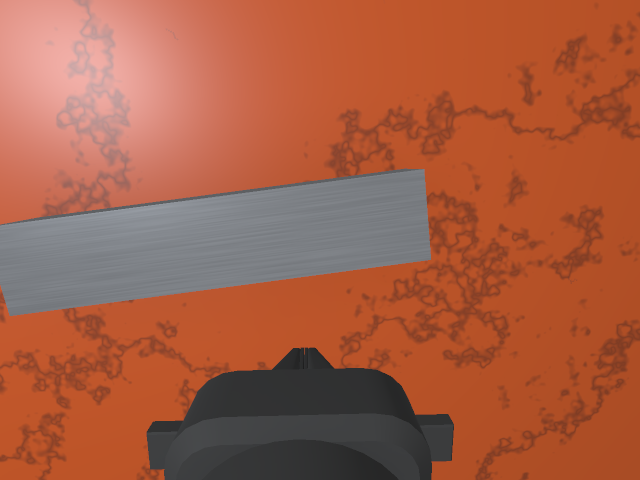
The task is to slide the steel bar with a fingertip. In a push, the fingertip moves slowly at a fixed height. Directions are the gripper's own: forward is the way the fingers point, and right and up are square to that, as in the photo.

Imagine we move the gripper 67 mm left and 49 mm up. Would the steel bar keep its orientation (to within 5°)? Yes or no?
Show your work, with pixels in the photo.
The push goes from (304, 358) to (139, 252).
In the photo, it goes mostly left.
The center of mass is at (221, 237). Projected to the push's height, it's at (216, 240).
The push's line passes below the center of mass.
Pushing left, below the center of mass, turns it clockwise.
Answer: No
